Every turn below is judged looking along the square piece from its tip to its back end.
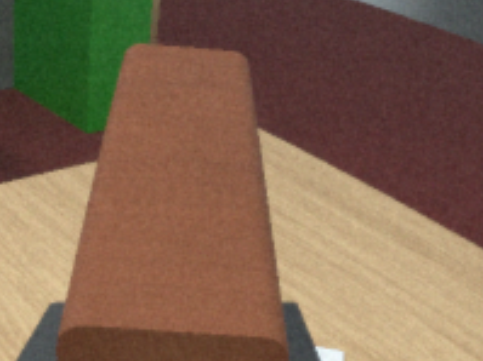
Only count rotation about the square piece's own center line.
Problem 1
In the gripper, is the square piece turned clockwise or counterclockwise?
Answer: Counterclockwise
